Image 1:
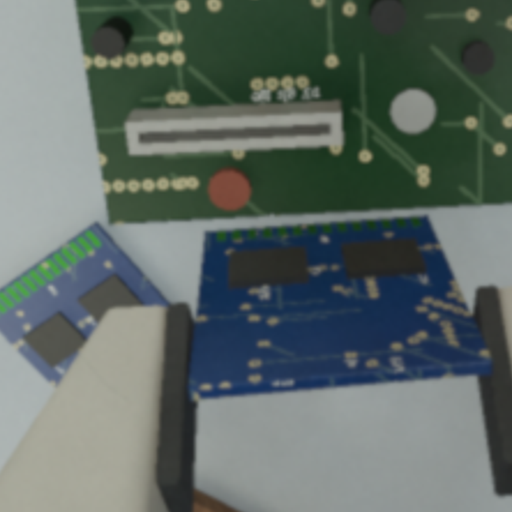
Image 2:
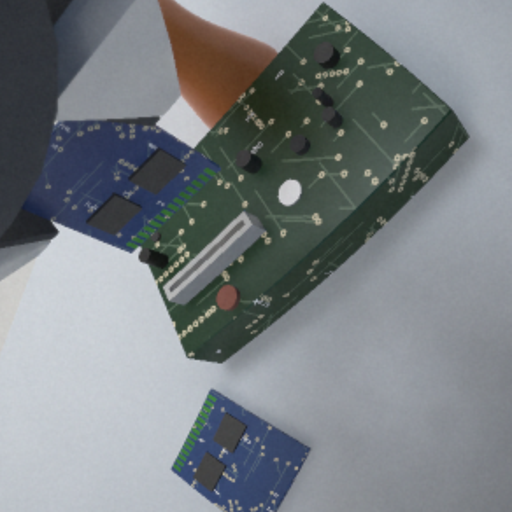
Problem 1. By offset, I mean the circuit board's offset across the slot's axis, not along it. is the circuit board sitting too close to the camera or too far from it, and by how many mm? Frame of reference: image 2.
too close to the camera, 10.9 mm
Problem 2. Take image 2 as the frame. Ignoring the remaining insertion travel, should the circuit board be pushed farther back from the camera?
Yes.
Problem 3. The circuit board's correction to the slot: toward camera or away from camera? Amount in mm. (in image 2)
Away from camera, 10.9 mm.
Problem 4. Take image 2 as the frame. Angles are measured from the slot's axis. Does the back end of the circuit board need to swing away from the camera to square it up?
Yes
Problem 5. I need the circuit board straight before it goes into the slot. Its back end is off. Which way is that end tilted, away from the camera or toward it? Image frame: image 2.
Toward the camera.
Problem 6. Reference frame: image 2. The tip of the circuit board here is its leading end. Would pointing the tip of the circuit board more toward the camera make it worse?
No
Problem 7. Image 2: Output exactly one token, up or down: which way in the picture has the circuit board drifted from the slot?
up
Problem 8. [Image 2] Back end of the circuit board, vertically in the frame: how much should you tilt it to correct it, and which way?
3°, down
